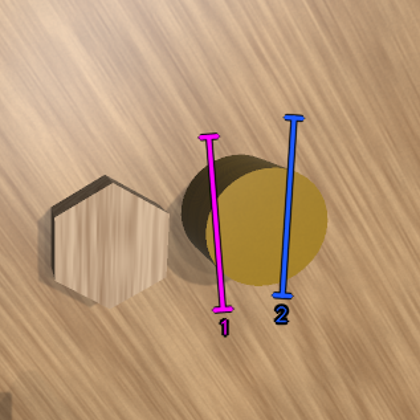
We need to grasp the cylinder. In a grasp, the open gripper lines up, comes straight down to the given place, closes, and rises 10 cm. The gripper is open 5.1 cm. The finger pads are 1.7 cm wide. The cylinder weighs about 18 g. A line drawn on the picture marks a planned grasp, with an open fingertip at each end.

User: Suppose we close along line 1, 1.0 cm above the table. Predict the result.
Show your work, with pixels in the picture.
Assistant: Open fingertips: (208, 136) and (222, 309)
Way in: clear.
The fingers overlap it by 1.5 cm from their tips.
Width at the pads: 3.1 cm
Once gripped, the pads press on it head-on.
Weight: about 18 g
Center of mass: (249, 217), 0.9 cm horizontally from the middle of where it's gripped
The pads can hold that.
Answer: It's held firmly, and lifts cleanly.
